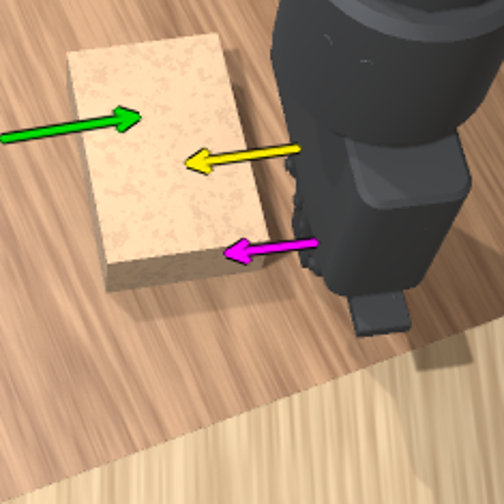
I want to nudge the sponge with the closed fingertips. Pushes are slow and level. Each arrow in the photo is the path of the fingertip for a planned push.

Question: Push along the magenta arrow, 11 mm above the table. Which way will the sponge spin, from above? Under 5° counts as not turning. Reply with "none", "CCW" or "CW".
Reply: CW
